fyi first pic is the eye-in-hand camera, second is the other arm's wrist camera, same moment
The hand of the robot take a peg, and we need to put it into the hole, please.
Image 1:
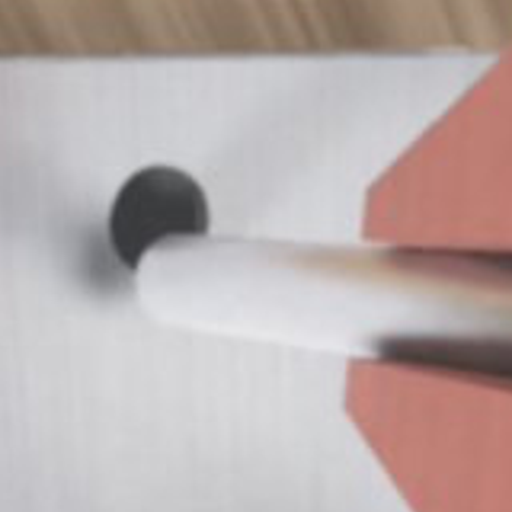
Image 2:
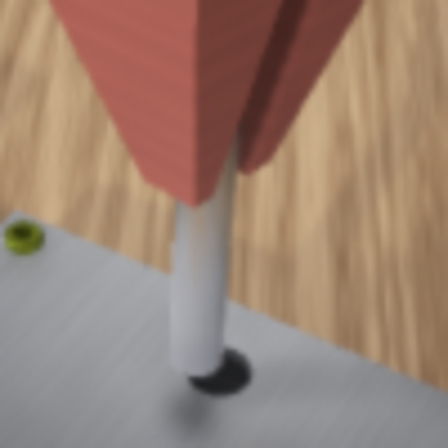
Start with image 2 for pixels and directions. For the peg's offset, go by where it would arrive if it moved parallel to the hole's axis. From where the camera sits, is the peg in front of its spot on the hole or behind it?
in front
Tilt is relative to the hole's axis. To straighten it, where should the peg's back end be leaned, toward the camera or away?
It should be leaned toward the camera.
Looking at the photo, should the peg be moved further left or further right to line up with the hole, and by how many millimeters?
Further right, 3.3 mm
